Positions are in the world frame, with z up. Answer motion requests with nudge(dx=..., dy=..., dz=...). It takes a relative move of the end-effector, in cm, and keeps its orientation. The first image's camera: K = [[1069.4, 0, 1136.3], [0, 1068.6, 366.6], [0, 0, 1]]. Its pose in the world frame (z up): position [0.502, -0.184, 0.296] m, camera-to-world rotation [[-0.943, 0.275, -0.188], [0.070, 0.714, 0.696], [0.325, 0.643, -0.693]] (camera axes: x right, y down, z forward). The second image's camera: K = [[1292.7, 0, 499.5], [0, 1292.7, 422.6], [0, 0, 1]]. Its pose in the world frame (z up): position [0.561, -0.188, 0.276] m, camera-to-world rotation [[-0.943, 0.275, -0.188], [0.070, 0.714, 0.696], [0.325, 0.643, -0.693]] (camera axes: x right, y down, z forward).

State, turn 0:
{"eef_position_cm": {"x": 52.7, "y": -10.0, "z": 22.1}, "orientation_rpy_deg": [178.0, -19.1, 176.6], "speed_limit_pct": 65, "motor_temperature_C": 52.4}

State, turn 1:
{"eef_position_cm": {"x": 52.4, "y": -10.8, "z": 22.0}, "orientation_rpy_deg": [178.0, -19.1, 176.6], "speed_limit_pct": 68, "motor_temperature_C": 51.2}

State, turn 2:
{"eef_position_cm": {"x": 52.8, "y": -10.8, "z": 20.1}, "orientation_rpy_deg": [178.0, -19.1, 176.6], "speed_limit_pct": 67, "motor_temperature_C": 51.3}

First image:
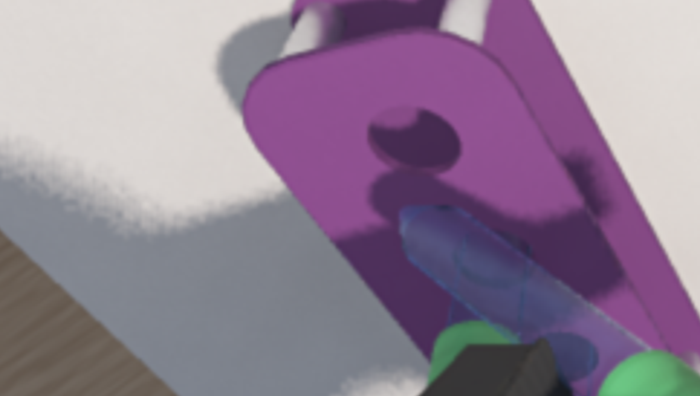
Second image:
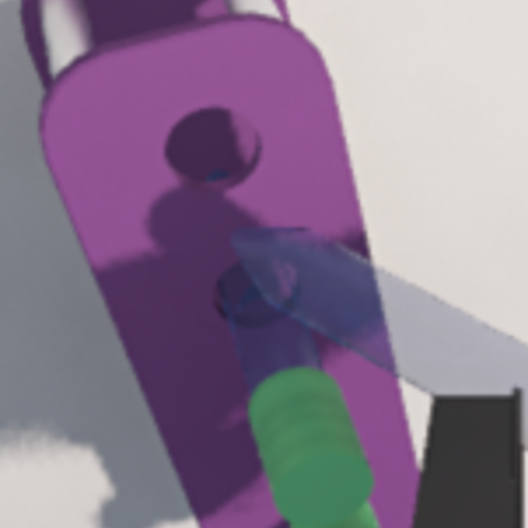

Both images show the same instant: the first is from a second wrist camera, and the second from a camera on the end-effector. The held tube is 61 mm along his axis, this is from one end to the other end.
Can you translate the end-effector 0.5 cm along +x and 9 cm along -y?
nudge(dx=0.5, dy=-9.0, dz=0.0)
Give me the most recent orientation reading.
[178.0, -19.1, 176.6]
